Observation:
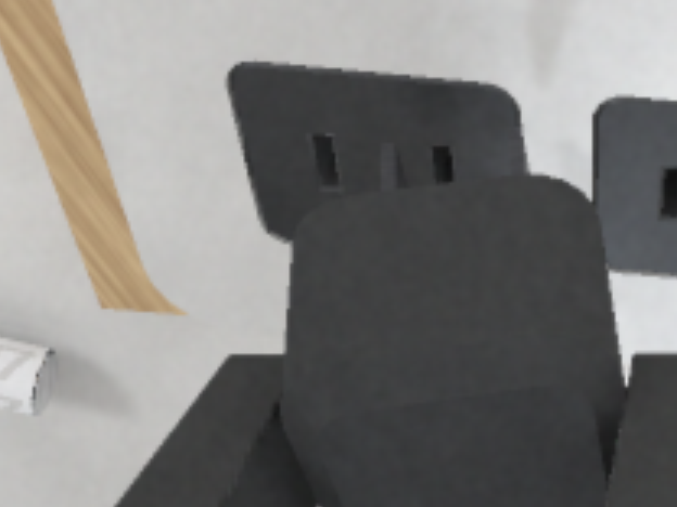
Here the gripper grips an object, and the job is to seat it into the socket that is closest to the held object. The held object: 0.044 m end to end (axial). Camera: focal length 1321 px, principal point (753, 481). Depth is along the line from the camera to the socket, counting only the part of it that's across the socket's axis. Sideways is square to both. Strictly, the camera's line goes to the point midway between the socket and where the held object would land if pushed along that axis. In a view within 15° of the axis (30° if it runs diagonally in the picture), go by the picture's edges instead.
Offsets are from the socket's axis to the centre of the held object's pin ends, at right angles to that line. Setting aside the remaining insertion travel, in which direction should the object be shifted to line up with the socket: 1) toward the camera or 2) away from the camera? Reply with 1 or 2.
2

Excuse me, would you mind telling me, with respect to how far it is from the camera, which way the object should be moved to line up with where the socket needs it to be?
Farther from the camera

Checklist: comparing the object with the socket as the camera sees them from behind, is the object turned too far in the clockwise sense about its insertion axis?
No

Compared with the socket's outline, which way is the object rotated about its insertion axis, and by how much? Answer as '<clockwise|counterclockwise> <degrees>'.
counterclockwise 7

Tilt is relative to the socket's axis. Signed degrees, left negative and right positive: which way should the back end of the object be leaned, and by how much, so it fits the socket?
-10°

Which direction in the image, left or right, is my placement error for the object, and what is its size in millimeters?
Right, 7 mm
